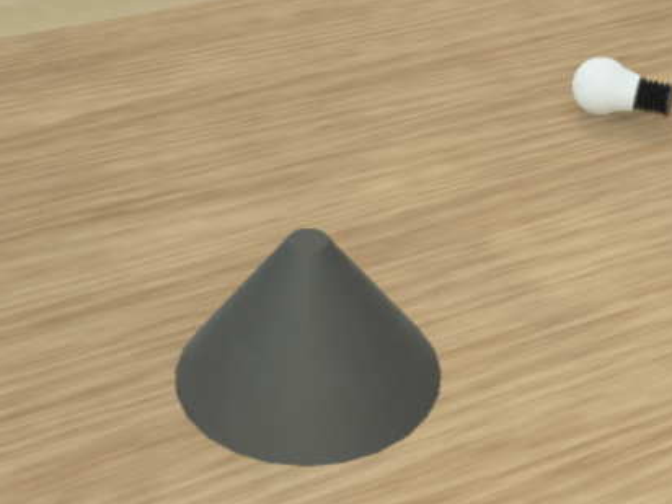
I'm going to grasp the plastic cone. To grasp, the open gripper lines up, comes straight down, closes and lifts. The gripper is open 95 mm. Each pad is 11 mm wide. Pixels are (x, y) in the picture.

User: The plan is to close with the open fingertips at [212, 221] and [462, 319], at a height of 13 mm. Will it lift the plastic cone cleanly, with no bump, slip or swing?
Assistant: No
